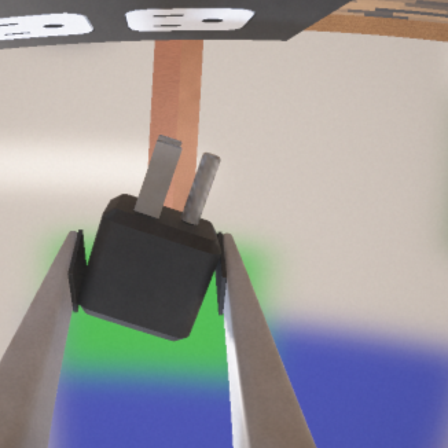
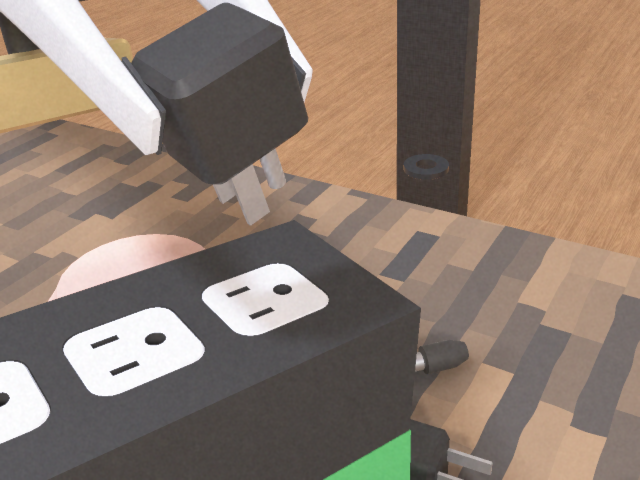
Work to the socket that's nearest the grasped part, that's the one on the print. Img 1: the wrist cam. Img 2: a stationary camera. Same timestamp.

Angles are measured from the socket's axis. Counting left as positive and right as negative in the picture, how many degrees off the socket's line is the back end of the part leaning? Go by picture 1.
20°
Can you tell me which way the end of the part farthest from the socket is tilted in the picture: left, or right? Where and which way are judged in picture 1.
Left
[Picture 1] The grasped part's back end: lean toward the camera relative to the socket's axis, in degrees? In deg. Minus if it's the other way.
-4
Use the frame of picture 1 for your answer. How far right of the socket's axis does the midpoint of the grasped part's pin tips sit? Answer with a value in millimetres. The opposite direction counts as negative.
-0.3
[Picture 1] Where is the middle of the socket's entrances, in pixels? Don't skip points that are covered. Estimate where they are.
(188, 20)
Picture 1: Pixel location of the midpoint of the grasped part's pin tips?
(190, 147)
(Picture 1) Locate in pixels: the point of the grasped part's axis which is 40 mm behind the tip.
(141, 290)
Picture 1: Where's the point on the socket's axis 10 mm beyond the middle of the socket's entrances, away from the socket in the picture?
(189, 60)
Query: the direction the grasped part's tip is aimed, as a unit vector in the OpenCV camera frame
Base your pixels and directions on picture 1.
[0.31, -0.91, -0.27]
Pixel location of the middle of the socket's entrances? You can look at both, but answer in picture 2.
(265, 296)
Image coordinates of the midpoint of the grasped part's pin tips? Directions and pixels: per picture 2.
(260, 196)
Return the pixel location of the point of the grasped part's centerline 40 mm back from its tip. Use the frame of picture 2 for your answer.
(212, 66)
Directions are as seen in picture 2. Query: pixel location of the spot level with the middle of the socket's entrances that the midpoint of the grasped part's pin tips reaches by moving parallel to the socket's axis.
(264, 296)
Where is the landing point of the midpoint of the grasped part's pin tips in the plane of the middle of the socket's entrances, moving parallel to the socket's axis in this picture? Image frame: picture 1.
(187, 20)
